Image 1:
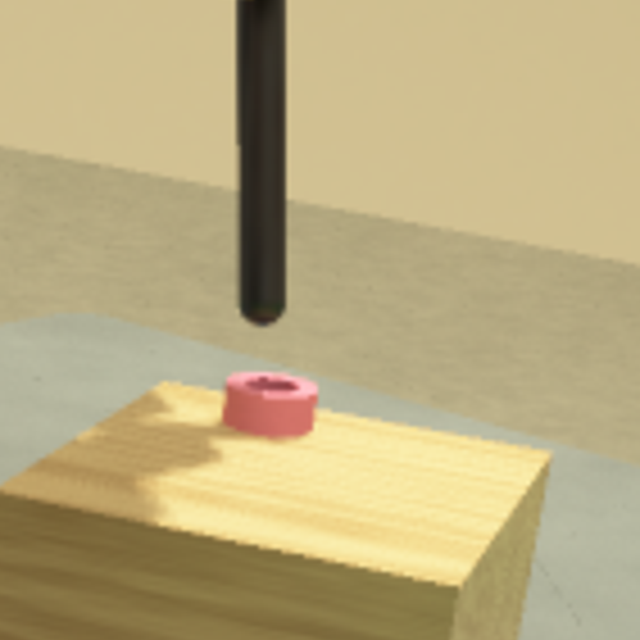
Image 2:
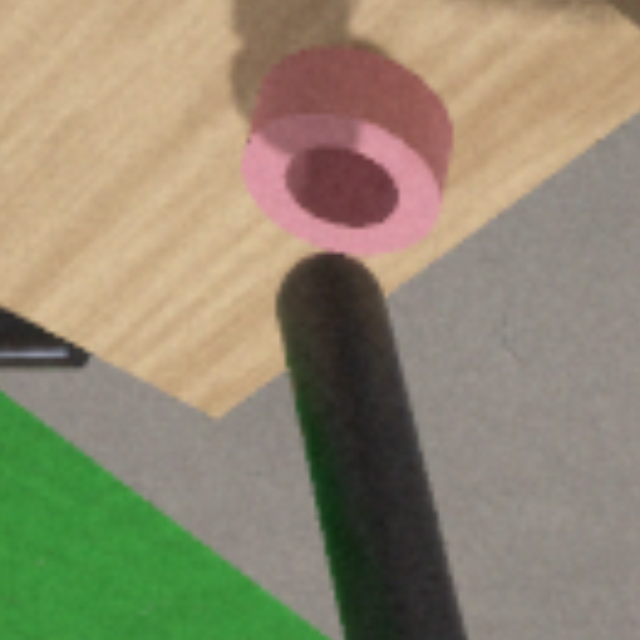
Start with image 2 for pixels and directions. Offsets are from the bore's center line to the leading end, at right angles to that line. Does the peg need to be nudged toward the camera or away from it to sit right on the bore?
Away from it
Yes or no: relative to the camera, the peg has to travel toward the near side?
No
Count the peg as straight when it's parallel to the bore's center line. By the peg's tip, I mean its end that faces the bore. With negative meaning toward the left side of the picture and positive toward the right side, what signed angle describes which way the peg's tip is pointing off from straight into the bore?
-20°
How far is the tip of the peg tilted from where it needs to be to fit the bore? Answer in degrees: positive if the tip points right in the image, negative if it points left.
-20°
